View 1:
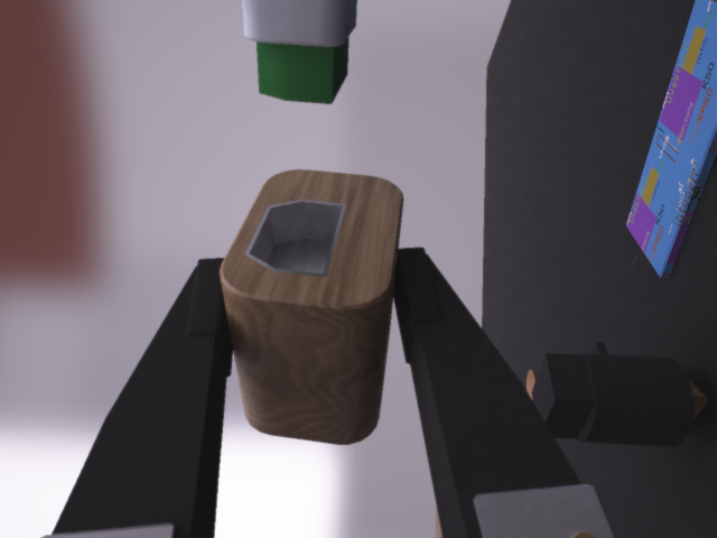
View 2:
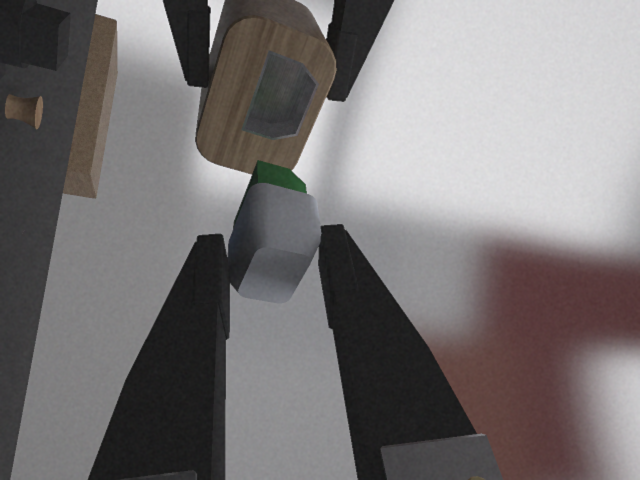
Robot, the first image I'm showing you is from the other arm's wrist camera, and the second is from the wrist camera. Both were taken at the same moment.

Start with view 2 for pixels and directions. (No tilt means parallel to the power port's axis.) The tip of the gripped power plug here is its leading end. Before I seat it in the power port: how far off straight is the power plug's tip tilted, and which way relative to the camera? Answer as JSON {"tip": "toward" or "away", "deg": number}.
{"tip": "toward", "deg": 6}

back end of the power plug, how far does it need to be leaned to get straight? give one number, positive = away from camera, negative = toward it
-6°

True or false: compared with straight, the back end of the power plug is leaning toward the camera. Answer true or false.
false

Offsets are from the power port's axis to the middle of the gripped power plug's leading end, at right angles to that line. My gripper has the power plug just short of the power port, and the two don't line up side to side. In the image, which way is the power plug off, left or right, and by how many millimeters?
Left, 7.3 mm

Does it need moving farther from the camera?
No.

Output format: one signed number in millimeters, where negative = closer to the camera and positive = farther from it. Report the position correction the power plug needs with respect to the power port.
-17.2

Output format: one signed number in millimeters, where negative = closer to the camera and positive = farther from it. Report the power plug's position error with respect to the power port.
17.2

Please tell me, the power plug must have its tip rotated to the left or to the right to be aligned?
To the left.

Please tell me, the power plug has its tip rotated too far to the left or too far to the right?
Too far to the right.

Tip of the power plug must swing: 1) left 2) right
1
